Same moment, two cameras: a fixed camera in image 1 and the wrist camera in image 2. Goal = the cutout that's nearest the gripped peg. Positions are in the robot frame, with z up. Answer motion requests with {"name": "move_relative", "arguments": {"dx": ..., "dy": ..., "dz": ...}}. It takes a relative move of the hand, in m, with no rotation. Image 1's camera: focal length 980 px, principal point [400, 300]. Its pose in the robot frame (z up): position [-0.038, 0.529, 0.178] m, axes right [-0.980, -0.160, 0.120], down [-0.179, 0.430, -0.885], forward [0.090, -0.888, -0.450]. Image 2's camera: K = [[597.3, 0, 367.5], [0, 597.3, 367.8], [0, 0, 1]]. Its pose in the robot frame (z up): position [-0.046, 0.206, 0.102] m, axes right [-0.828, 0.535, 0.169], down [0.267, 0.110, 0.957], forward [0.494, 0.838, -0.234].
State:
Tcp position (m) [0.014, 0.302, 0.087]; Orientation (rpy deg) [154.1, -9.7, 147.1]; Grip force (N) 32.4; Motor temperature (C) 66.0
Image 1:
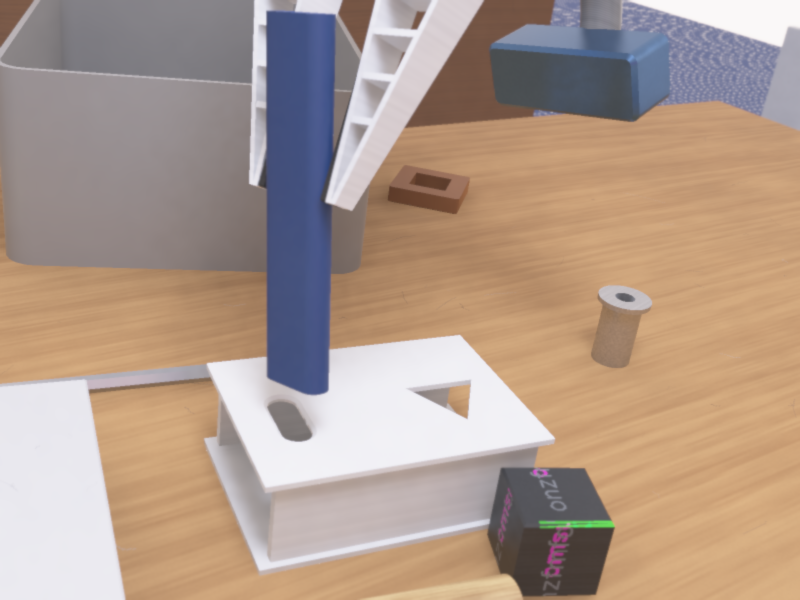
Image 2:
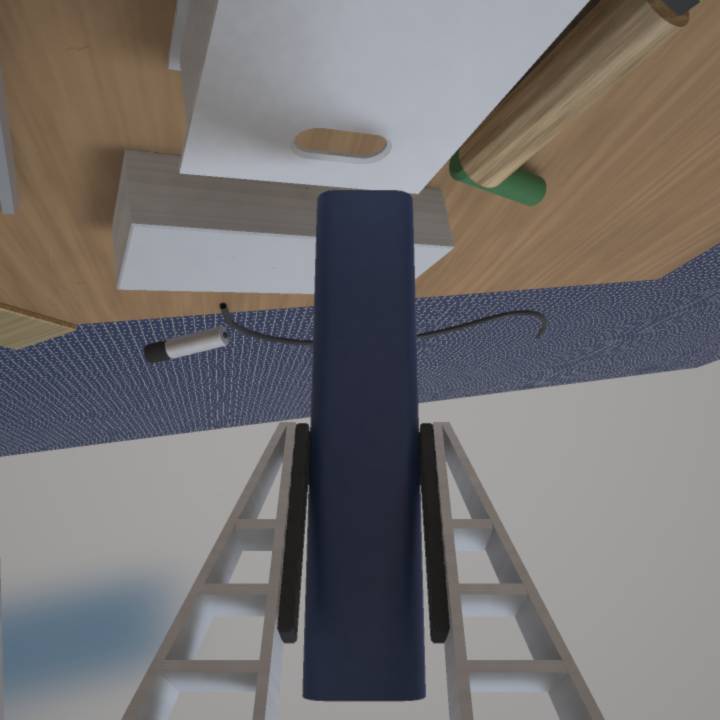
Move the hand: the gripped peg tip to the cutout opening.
{"name": "move_relative", "arguments": {"dx": 0.002, "dy": -0.002, "dz": -0.013}}
